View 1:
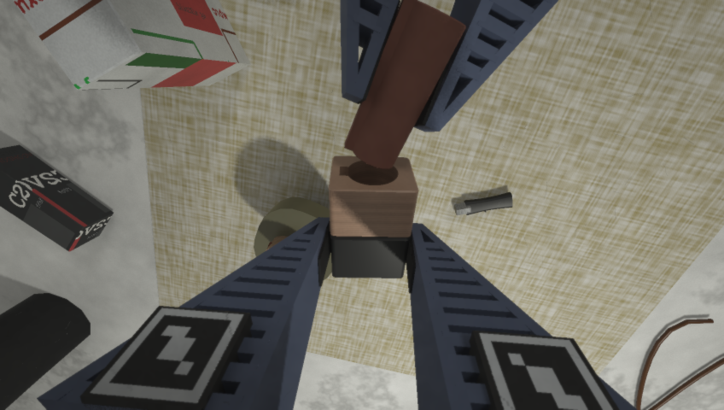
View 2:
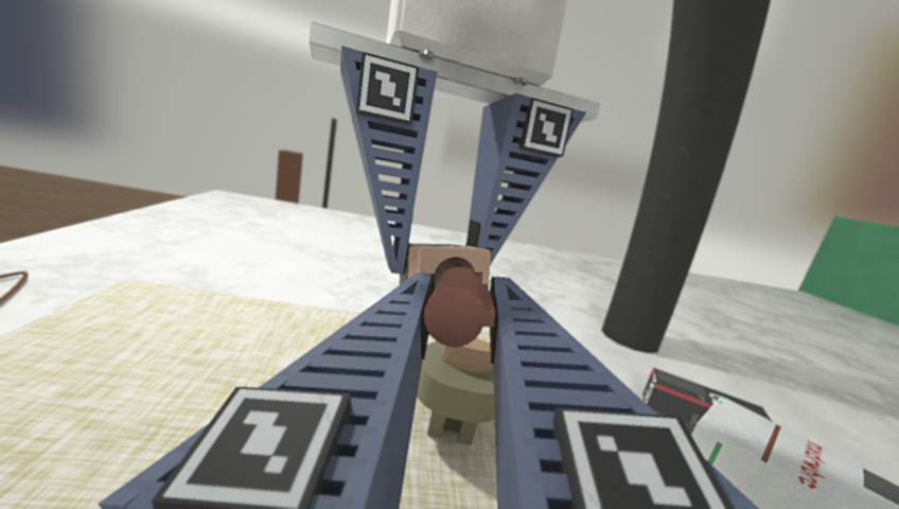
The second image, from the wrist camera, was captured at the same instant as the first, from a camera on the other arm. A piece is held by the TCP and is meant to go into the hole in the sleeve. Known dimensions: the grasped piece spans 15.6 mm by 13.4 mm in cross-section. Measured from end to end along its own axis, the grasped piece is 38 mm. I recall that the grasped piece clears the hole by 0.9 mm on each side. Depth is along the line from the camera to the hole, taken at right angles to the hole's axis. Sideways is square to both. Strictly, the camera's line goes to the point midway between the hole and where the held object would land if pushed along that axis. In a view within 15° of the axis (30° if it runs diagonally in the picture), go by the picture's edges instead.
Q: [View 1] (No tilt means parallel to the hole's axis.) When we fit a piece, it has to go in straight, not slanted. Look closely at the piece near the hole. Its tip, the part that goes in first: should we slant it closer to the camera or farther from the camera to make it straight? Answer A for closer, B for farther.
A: B
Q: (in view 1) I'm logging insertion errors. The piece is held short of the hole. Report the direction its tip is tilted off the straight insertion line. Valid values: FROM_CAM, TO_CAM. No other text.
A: TO_CAM
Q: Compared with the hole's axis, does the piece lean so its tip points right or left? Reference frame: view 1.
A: left
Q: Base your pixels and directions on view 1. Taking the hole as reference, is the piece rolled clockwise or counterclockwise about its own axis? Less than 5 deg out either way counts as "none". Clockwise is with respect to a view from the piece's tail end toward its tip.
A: none
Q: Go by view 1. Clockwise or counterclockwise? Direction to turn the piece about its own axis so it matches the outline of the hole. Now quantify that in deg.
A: 0 deg
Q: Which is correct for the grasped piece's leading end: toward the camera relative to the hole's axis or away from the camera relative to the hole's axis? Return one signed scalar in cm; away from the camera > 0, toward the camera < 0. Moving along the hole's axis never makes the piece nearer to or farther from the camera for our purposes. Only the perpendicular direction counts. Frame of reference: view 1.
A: 0.20
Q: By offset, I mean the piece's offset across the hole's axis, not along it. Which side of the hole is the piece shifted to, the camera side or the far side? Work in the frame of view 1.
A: The far side, 2.0 mm.
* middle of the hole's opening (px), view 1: x=372, y=171
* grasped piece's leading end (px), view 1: x=372, y=156
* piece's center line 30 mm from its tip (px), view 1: x=422, y=49
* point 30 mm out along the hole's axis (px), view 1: x=379, y=60
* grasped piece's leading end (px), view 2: x=459, y=287
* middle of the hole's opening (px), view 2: x=455, y=279
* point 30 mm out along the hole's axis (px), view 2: x=492, y=296
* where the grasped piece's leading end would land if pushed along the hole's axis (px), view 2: x=455, y=285
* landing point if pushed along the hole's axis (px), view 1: x=371, y=168
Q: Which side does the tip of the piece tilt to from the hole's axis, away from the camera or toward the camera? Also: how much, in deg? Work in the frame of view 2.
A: away, 18 deg
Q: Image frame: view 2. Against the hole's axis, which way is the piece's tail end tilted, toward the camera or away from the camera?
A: toward
